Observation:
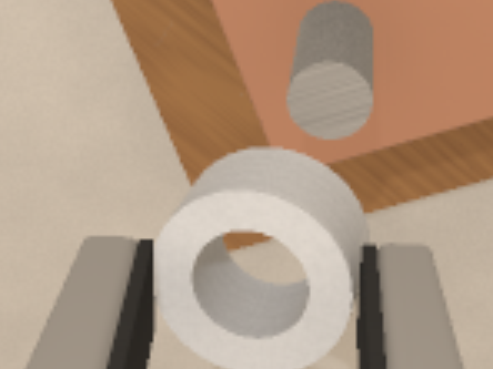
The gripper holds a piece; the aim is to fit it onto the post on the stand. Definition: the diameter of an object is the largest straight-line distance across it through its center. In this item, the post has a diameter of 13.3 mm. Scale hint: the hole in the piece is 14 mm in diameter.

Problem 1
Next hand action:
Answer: Tilt the piece's tail end 9.4 degrees right and 2.7 degrees away from the camera, pivoting on its leading end. Shift the piece 5 mm right and 1 mm towards the camera. Then guide it straight on.
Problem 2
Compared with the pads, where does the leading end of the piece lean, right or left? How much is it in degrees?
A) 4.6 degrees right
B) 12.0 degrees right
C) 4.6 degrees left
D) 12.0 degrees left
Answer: B
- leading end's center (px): (275, 234)
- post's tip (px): (329, 101)
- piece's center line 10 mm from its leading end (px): (255, 274)
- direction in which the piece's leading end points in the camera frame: [0.17, -0.29, 0.94]
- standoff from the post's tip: 38 mm
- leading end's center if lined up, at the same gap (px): (317, 231)
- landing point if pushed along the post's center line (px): (295, 103)
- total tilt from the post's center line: 9.8 degrees
